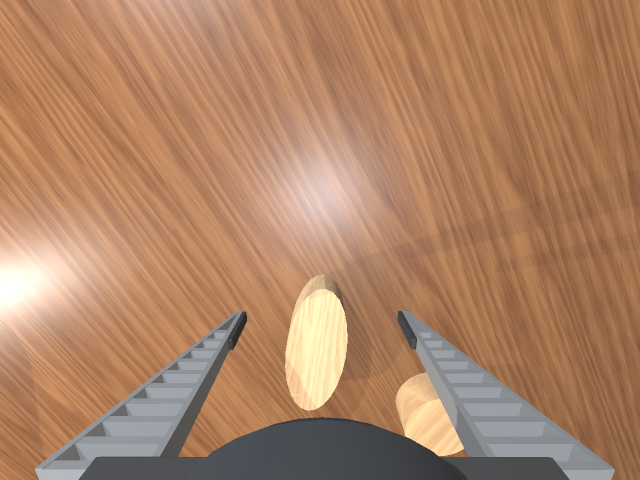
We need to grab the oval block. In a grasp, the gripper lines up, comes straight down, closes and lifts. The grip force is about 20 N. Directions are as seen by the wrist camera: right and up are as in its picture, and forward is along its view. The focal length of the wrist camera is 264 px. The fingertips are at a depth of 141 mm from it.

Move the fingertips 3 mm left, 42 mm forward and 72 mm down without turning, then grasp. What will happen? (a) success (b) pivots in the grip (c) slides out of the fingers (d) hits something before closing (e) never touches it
e

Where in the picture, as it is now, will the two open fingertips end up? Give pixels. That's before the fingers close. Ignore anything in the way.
(260, 402) and (375, 402)

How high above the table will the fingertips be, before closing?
9 mm

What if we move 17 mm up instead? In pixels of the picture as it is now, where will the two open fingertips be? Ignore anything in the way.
(247, 284) and (397, 283)

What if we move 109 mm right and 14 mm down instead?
(452, 341) and (603, 341)

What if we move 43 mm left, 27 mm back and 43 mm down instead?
(129, 432) and (314, 432)
